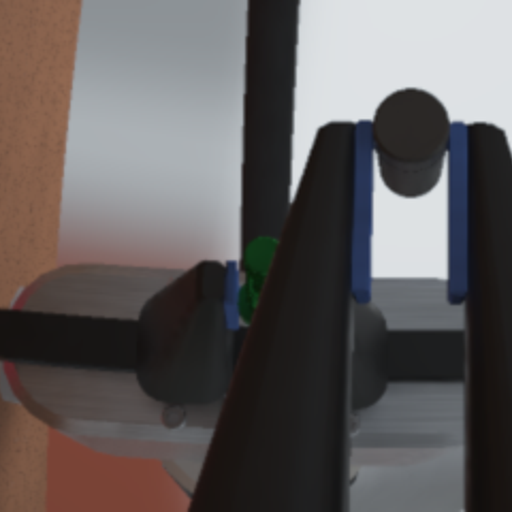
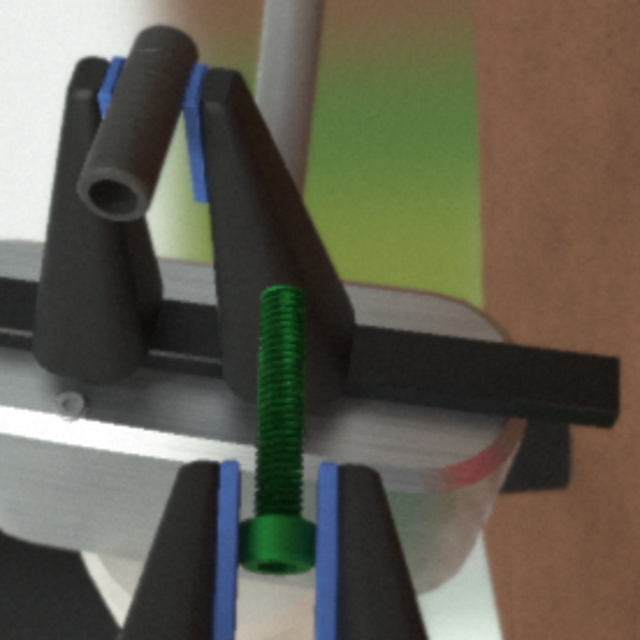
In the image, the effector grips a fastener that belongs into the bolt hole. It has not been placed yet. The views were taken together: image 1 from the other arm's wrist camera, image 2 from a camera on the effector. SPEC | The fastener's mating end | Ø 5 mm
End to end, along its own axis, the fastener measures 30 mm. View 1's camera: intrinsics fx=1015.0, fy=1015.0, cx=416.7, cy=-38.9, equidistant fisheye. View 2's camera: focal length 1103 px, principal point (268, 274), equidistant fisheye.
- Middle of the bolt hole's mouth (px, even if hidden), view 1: (410, 167)
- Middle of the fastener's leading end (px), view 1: (264, 254)
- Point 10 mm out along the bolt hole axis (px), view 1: (410, 181)
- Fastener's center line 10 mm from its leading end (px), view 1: (263, 274)
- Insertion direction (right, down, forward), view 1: [0.01, -0.38, -0.93]
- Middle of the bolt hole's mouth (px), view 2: (113, 197)
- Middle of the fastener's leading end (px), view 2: (283, 295)
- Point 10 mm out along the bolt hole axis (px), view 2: (86, 272)
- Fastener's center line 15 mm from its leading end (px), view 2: (280, 426)
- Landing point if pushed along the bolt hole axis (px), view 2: (284, 288)
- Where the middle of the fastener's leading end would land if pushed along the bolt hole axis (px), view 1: (263, 253)
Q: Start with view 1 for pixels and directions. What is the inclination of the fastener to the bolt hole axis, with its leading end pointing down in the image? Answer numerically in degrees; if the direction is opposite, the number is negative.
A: -10
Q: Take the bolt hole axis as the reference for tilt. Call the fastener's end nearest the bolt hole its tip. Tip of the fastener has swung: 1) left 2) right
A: 2
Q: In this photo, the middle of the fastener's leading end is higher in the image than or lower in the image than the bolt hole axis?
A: Lower
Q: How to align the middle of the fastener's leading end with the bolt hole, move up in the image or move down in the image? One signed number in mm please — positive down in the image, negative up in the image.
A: -11.1
